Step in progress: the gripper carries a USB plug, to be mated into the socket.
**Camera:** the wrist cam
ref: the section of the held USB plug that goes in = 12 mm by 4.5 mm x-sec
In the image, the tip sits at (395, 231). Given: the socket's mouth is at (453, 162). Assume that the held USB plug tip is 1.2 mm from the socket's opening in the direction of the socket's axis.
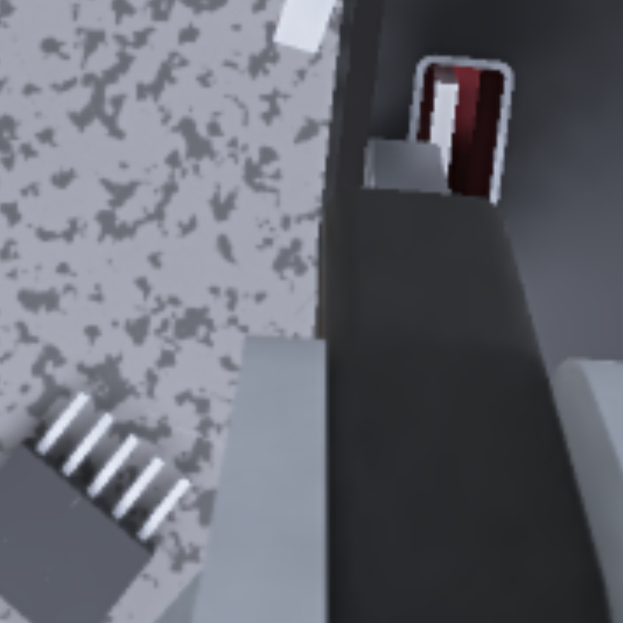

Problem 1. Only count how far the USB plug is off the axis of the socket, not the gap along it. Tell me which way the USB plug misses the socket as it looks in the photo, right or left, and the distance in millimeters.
Left, 4 millimeters

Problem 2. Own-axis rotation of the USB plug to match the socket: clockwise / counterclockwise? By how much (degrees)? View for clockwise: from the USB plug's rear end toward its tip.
clockwise, 1°

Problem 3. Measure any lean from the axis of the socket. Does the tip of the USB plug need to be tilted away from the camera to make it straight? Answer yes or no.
yes

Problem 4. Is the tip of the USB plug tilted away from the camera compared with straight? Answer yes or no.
no

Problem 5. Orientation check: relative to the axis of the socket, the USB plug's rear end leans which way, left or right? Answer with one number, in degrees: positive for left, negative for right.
1

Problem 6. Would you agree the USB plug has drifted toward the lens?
No

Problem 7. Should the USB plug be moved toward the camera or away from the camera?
toward the camera

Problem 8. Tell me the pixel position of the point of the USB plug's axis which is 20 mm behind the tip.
(410, 388)

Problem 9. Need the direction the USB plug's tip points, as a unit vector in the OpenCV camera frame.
[0.03, -0.23, 0.97]

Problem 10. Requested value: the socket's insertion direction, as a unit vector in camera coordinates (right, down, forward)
[0.03, -0.19, 0.98]

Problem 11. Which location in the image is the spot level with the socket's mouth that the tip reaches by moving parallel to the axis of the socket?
(394, 224)
